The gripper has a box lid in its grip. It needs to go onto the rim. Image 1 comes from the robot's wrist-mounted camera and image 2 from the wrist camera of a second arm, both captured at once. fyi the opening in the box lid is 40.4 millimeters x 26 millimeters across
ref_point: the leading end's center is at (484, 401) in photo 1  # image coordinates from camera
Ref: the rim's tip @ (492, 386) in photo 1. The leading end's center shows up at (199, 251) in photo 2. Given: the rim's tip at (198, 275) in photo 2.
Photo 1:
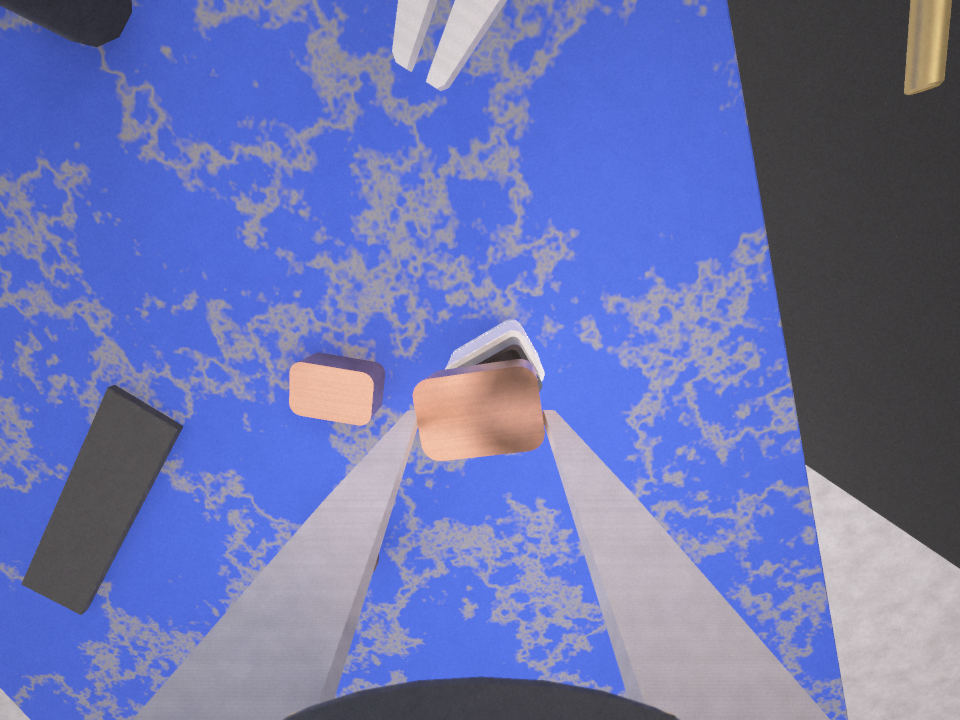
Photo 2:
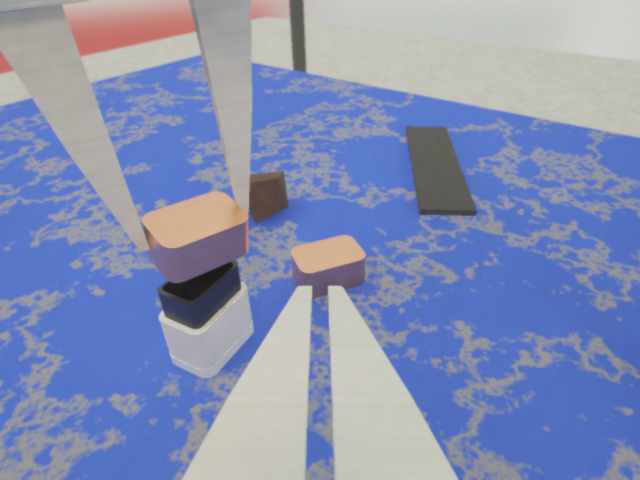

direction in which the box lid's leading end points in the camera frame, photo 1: [0.12, -0.15, 0.98]

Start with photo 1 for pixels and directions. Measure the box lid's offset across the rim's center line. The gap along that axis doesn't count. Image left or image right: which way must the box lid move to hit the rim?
Image right

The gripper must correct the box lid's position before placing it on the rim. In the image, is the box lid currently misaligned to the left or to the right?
To the left

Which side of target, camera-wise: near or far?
Far.

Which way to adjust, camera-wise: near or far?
Near.
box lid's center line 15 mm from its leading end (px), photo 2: (197, 228)
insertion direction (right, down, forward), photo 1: [0.04, -0.28, 0.96]

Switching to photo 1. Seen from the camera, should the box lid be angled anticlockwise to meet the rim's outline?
Yes
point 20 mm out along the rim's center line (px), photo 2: (191, 244)
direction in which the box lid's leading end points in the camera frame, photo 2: [-0.10, 0.77, 0.63]
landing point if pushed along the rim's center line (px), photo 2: (203, 271)
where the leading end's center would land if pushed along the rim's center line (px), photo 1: (485, 390)
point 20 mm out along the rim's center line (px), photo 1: (492, 402)

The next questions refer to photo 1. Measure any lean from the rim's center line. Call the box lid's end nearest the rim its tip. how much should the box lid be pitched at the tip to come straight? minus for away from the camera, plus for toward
+7°

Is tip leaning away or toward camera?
away
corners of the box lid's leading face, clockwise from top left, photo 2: (143, 251), (222, 221), (253, 252), (171, 287)
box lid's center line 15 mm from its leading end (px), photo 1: (480, 410)

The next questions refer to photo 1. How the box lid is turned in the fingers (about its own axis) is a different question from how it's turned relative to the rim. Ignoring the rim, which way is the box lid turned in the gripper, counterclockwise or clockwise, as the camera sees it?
It's turned counterclockwise in the gripper.

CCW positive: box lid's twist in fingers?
+9°
